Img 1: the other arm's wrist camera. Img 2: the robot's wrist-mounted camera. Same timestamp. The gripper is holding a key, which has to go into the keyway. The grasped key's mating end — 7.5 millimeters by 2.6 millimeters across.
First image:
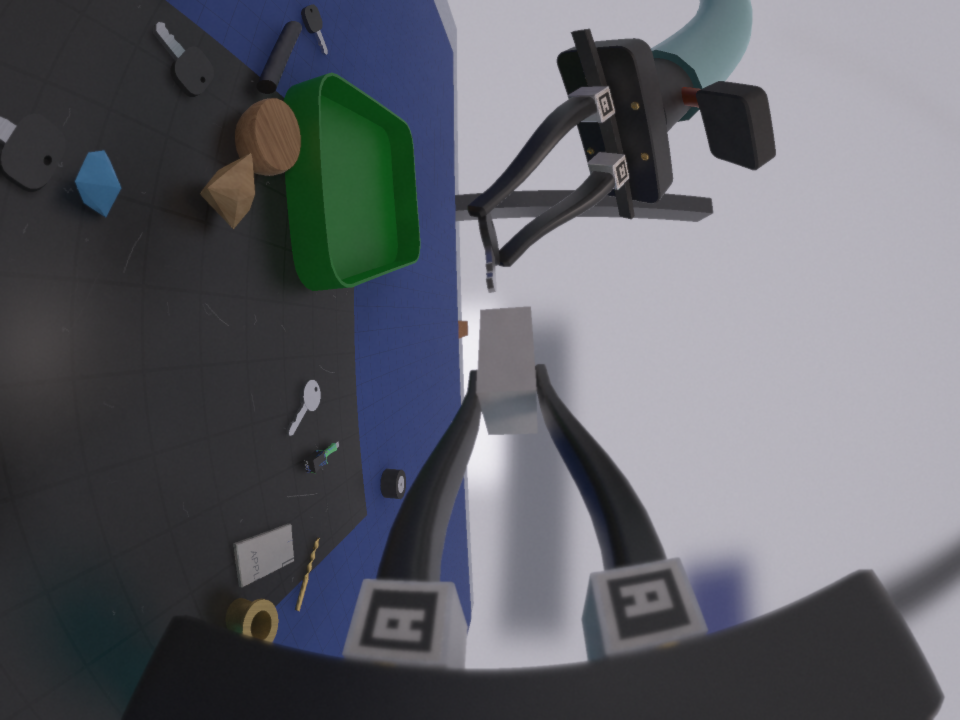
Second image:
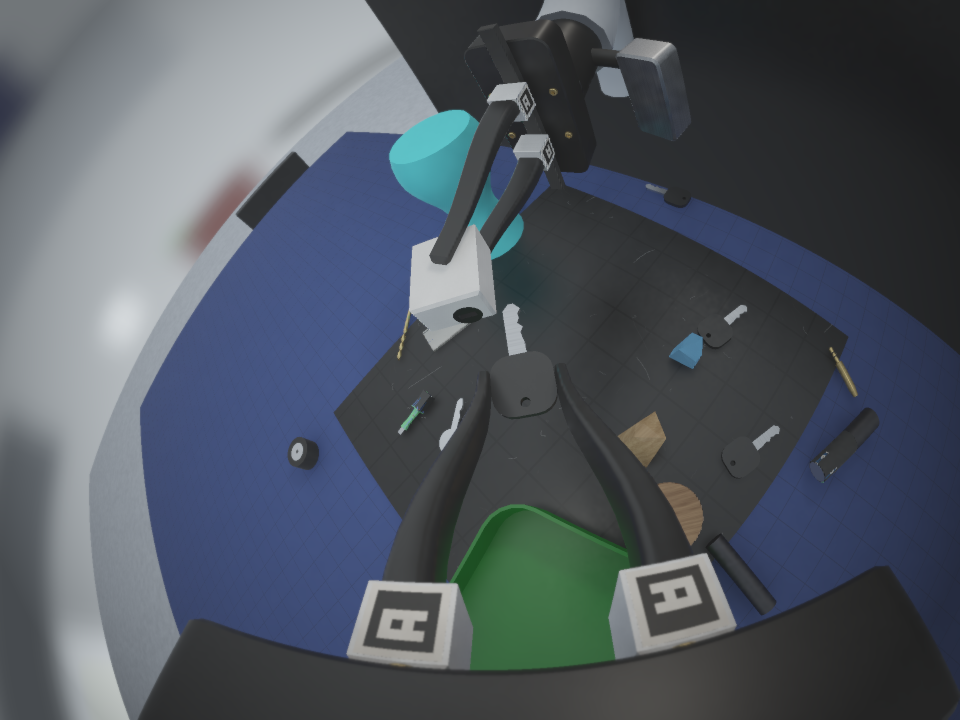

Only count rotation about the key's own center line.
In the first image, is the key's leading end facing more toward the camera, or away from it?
Toward
